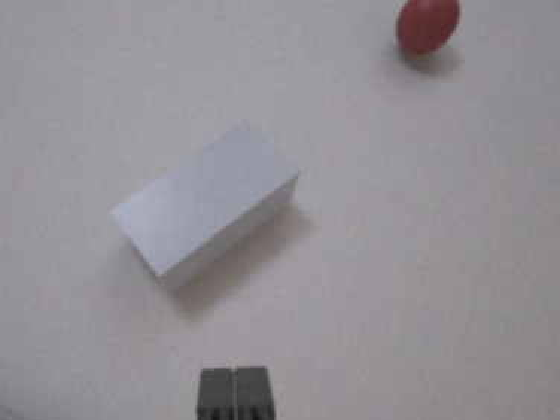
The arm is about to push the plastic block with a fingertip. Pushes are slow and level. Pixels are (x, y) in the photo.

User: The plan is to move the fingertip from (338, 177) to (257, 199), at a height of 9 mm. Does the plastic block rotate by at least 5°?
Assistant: No

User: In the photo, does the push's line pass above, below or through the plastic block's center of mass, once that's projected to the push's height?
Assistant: Through it

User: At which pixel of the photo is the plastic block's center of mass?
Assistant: (208, 206)

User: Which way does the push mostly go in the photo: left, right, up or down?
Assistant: left
